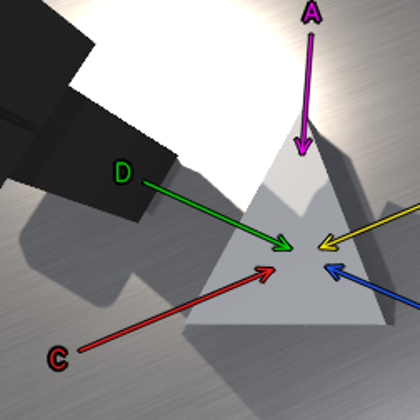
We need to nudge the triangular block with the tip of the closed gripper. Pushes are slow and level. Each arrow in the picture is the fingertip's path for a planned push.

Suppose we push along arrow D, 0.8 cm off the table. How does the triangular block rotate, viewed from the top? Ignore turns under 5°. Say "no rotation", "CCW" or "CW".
no rotation
